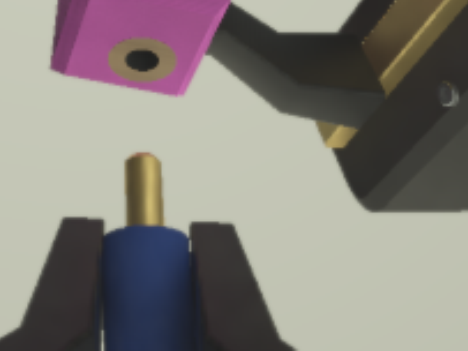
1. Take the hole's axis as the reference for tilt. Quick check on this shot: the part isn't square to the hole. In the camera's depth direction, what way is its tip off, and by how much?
Toward the camera, 10°
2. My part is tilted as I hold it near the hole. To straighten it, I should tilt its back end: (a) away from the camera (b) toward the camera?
b
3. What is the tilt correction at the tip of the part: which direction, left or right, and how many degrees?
Right, 2°
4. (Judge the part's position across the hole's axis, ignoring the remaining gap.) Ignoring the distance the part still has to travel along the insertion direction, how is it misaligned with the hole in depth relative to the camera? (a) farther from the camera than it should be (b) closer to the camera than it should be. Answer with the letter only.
a
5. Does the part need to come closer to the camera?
Yes.
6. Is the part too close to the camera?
No.
